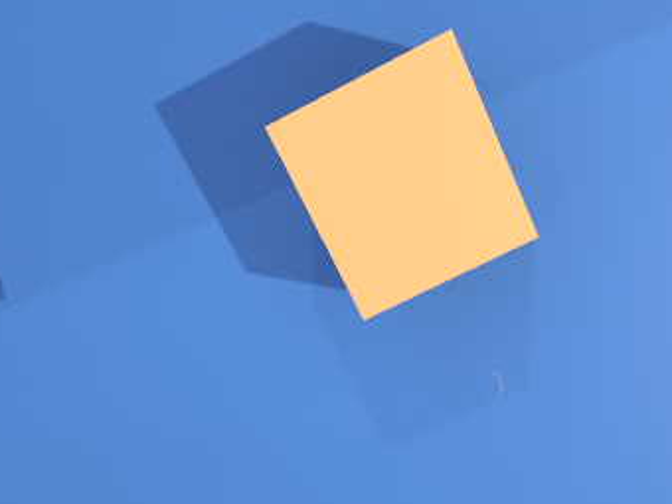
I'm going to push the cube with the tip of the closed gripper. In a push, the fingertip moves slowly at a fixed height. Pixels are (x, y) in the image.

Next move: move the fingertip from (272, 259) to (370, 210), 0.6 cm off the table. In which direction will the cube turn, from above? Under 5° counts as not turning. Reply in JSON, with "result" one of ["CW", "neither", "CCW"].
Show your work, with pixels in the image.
In the image, it goes mostly right.
The center of mass is at (416, 184). Projected to the push's height, it's at (423, 185).
The push's line passes through the center of mass.
Pushing right, through the center of mass, slides it with almost no turn.
Answer: {"result": "neither"}
